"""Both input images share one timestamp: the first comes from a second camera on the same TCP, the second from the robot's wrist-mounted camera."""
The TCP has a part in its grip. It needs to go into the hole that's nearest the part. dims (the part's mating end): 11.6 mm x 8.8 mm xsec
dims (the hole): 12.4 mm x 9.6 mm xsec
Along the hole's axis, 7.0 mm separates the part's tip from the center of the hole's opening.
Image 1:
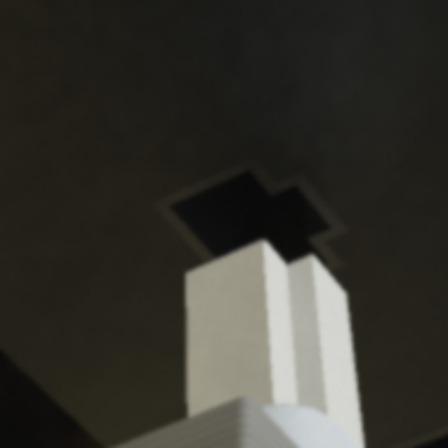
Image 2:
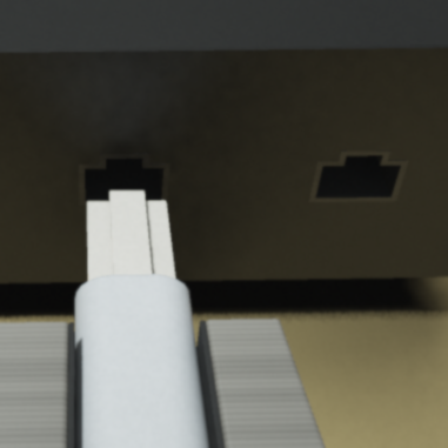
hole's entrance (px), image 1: (249, 234)
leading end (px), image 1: (264, 299)
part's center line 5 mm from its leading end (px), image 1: (267, 353)
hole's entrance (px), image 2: (123, 184)
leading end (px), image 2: (126, 215)
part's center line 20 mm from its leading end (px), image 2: (134, 336)
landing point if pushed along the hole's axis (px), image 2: (123, 180)
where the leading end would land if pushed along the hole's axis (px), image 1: (259, 229)

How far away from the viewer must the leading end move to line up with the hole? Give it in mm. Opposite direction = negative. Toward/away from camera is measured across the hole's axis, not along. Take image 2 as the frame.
+1
